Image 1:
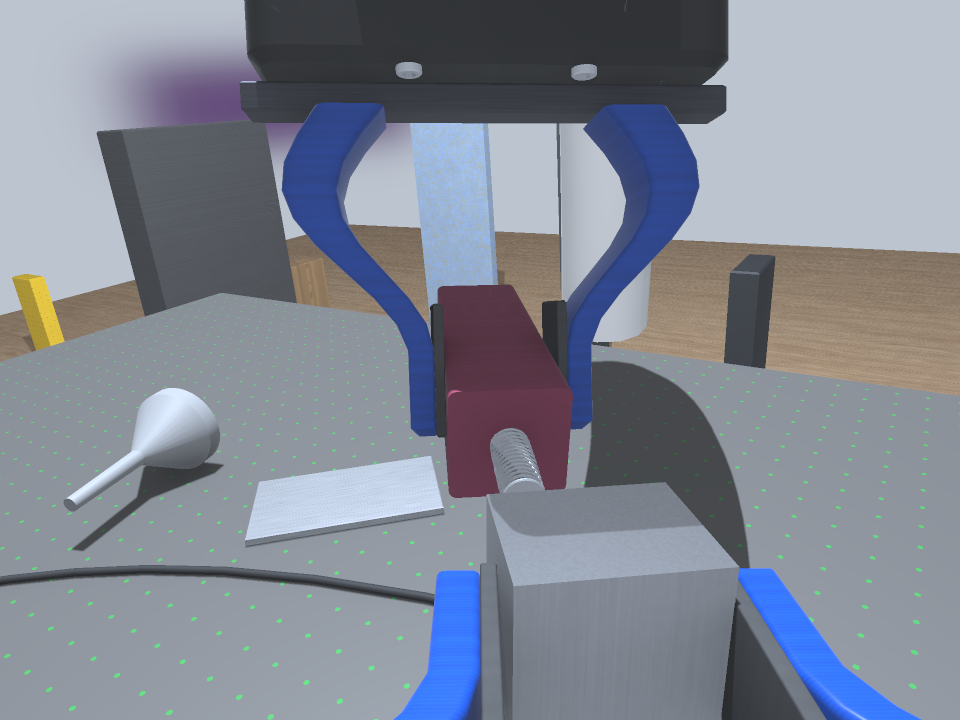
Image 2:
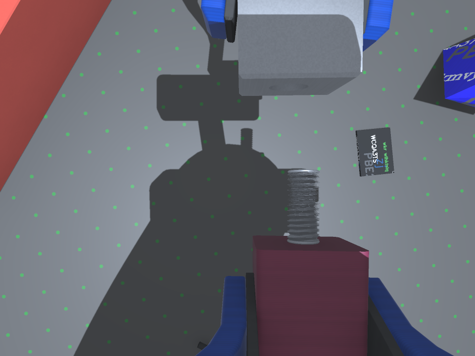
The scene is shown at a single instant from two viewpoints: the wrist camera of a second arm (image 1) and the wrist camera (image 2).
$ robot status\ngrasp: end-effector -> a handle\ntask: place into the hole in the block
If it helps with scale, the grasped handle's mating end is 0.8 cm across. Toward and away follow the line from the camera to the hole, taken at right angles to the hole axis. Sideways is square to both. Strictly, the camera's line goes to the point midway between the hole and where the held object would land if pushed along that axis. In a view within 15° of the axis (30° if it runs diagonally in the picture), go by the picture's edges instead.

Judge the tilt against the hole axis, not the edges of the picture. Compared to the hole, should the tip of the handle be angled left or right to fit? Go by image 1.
Right.

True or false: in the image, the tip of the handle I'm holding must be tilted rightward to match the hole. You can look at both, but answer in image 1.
True

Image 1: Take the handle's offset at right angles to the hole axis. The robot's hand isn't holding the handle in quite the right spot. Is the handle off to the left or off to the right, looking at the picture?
It's off to the left.

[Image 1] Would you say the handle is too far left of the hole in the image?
Yes

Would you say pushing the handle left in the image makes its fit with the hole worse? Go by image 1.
Yes

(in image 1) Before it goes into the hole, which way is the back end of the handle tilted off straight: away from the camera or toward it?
The back end is tilted 7° toward the camera.
